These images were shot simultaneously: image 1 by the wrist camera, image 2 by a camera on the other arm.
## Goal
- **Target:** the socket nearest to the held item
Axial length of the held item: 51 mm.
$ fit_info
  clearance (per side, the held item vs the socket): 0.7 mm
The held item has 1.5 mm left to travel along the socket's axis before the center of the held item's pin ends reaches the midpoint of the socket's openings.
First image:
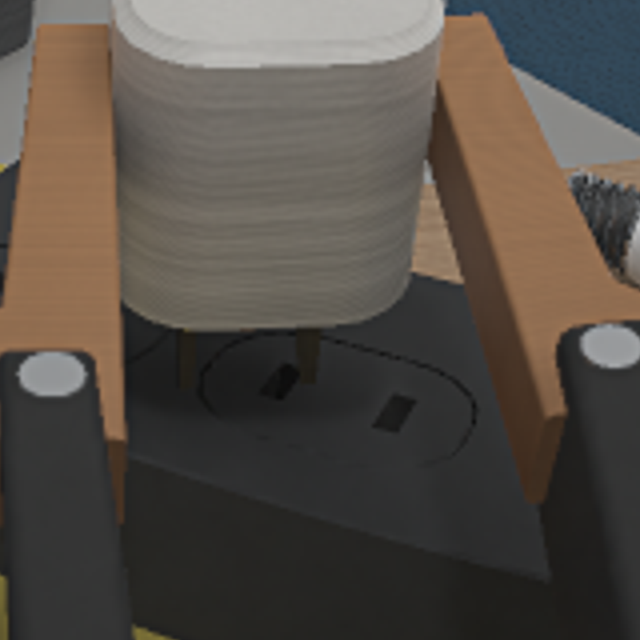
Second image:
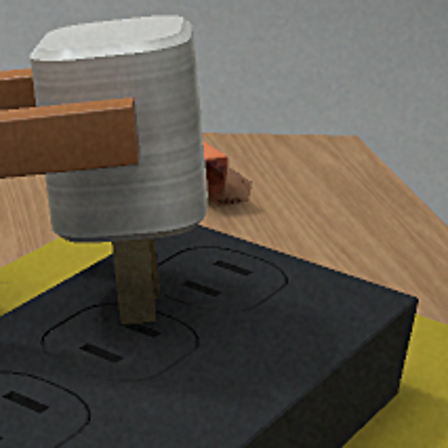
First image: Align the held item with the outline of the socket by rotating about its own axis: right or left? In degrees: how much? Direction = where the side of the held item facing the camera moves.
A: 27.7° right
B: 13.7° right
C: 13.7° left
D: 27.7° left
D
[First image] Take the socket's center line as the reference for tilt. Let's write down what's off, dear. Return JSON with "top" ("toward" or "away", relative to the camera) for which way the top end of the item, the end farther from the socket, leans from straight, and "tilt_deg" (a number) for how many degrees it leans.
{"top": "toward", "tilt_deg": 13.7}
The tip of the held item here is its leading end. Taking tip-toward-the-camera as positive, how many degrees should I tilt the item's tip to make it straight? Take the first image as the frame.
13.7 degrees
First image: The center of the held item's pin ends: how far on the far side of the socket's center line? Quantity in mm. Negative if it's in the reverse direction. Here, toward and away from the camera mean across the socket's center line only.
0.6
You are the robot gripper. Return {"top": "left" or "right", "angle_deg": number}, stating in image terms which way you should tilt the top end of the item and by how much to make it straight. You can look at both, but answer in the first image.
{"top": "right", "angle_deg": 3.0}
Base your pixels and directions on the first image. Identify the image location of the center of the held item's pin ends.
(244, 369)
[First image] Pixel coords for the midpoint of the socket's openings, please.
(338, 397)
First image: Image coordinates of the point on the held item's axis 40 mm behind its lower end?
(268, 67)
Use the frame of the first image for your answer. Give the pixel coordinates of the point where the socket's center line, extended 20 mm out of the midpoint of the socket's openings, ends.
(369, 235)
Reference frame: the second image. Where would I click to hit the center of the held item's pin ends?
(141, 310)
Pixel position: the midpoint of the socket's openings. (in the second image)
(120, 340)
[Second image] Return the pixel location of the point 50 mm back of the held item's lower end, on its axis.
(112, 37)
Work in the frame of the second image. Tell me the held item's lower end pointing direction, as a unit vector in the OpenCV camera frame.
[0.14, 0.94, 0.31]
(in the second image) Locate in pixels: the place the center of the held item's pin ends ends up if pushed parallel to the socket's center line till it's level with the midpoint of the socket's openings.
(140, 317)
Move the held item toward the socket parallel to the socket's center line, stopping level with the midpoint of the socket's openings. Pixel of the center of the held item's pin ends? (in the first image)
(242, 380)
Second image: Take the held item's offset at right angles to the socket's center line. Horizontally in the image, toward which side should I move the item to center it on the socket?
The left.
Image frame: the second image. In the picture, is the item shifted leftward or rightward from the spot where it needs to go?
It's shifted rightward.
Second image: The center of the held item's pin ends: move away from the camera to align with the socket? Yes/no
No
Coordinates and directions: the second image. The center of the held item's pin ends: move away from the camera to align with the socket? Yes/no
No
